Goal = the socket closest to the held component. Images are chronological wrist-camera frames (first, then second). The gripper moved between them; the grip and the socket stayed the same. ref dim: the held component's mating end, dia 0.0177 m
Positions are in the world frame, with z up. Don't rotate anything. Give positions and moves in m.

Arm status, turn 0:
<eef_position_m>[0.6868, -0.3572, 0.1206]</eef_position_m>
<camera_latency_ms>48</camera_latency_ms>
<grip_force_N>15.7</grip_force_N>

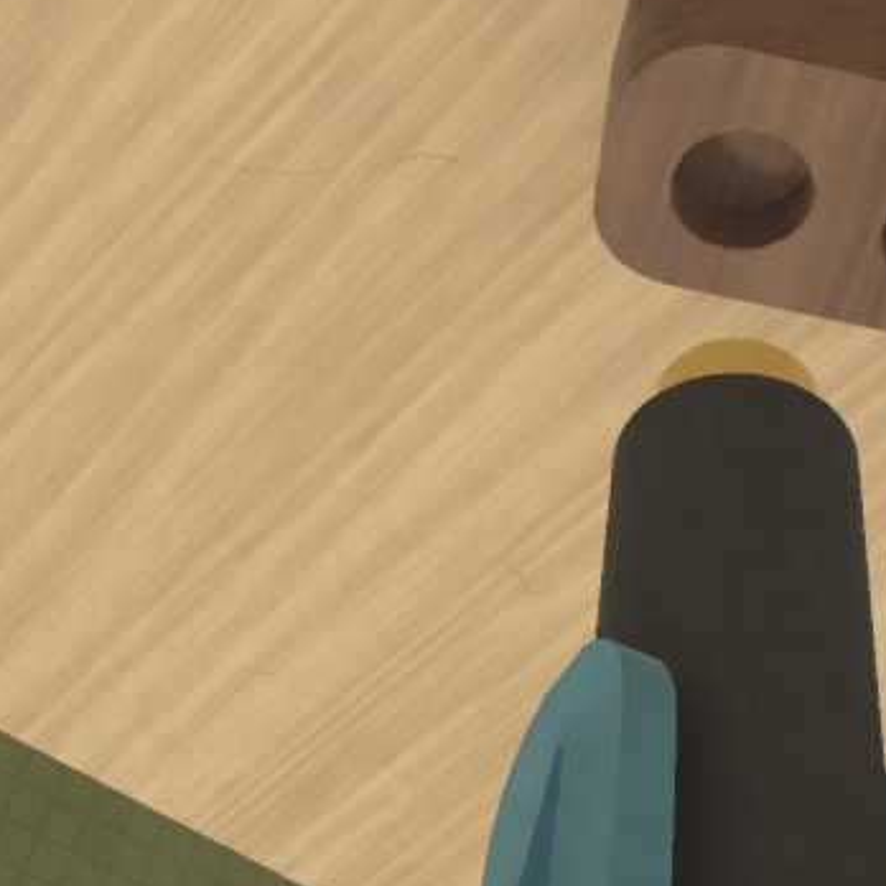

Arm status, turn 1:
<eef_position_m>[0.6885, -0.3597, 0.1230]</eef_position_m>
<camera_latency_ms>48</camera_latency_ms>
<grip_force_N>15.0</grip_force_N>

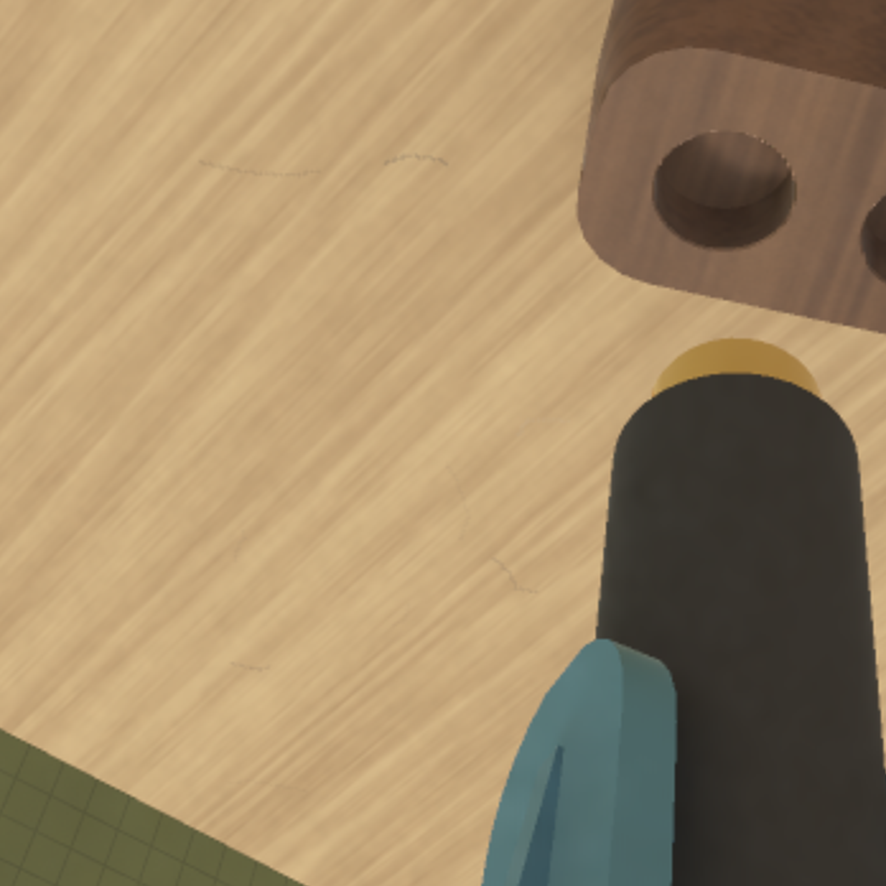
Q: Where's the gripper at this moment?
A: [0.6885, -0.3597, 0.1230]
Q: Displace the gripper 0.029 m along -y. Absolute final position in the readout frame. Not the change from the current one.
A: [0.6885, -0.3887, 0.1230]
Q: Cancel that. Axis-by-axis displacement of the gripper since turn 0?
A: [0.0017, -0.0025, 0.0024]
